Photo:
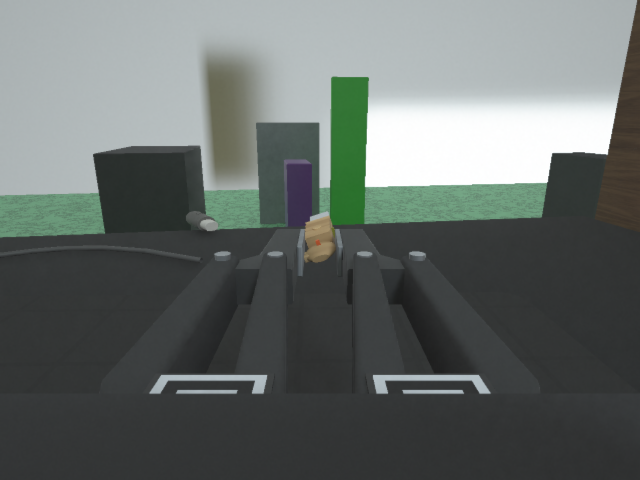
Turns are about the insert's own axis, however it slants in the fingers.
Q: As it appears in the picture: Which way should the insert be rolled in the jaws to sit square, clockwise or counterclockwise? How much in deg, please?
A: Clockwise, 18 degrees

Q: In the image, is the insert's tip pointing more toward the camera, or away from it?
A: Away

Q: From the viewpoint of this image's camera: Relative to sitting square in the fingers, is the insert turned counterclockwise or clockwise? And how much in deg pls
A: Counterclockwise, 18 degrees

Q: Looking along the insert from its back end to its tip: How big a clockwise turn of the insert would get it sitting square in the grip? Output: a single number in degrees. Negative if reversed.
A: 18
